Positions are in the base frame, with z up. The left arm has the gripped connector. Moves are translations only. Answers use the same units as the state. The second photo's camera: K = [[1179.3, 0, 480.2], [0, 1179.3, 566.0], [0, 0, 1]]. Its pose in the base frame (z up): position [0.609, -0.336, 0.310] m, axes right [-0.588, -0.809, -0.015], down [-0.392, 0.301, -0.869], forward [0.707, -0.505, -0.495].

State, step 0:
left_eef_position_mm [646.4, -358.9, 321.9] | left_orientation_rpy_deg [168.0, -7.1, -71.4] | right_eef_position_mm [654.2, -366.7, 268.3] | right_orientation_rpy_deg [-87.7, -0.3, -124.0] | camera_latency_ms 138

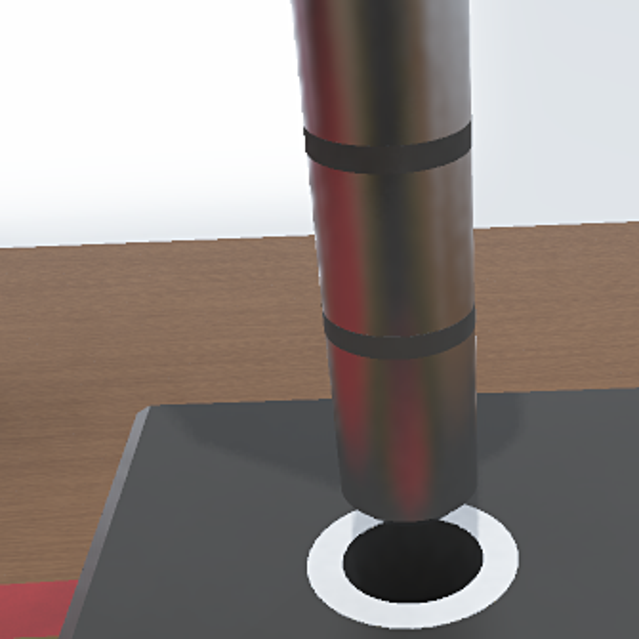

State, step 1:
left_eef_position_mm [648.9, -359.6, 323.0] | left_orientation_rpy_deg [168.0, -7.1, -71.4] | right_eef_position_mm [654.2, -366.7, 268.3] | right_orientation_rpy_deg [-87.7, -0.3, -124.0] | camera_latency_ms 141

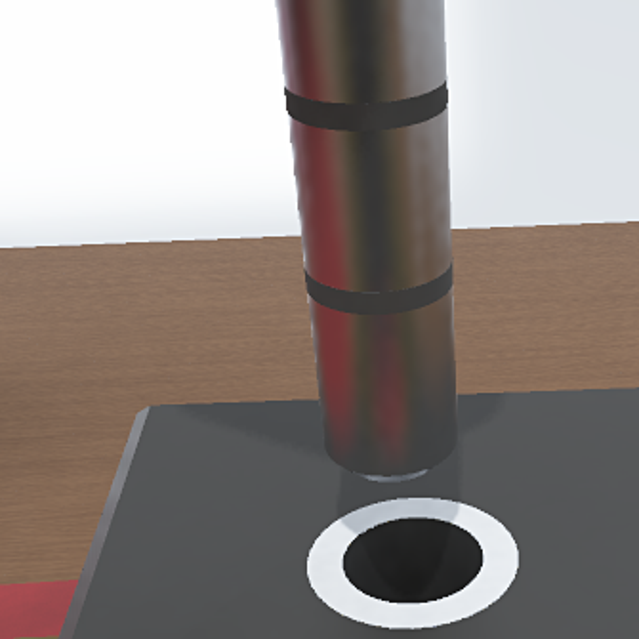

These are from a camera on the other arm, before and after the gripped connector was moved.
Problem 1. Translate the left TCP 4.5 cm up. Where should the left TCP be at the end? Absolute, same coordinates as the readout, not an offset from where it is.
[648.9, -359.6, 368.0]
